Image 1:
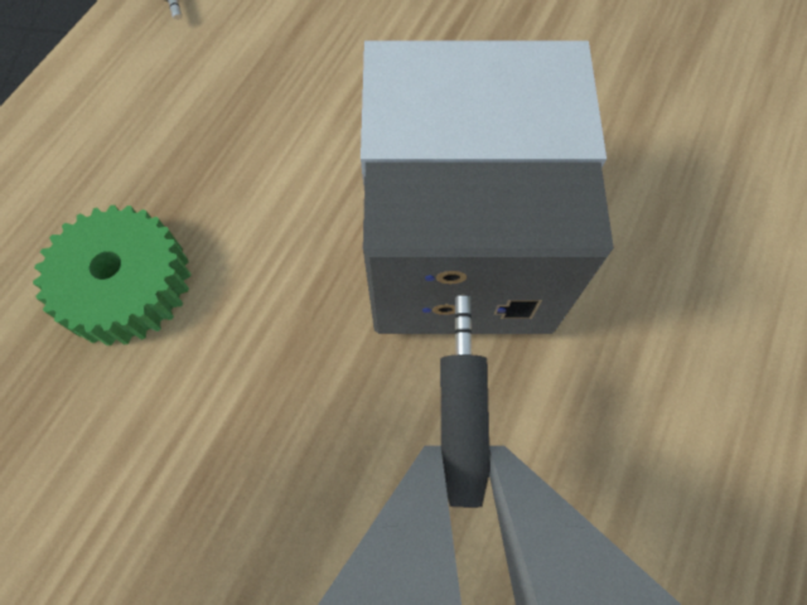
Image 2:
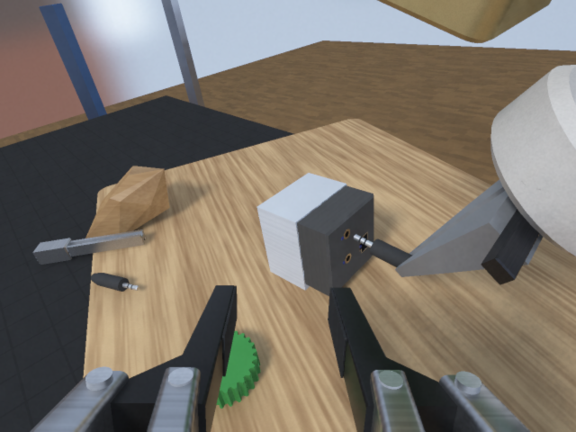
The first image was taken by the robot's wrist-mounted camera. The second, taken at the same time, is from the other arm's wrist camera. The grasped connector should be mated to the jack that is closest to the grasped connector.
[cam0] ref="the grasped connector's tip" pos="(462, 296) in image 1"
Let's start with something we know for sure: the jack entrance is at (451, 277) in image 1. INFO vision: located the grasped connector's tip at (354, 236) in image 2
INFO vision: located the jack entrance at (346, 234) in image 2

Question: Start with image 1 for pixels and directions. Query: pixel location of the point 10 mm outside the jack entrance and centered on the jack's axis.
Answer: (452, 320)
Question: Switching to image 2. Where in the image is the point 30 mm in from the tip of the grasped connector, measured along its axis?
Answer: (399, 258)
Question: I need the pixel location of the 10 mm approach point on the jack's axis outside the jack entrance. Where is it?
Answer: (361, 239)
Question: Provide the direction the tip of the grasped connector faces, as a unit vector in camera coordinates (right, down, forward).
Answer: [-0.74, -0.39, 0.55]
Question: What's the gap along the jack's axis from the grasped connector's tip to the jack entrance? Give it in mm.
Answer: 3.6 mm
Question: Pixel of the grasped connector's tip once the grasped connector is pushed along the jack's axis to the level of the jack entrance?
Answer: (349, 234)
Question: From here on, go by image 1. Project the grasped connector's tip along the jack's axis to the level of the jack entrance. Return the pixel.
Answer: (462, 281)
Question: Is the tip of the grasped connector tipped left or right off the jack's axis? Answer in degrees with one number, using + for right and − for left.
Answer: 1
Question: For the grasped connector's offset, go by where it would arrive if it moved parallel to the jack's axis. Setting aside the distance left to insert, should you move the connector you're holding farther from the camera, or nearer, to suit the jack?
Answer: Nearer
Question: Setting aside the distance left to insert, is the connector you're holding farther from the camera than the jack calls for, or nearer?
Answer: Farther
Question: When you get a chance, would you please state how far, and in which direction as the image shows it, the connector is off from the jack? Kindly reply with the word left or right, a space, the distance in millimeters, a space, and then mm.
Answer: right 2.3 mm
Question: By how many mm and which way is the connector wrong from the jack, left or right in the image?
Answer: 2.3 mm right
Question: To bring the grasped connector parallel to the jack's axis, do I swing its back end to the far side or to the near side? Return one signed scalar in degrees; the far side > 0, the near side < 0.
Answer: -6
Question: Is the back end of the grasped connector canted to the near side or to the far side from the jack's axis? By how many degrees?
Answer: far side, 6°
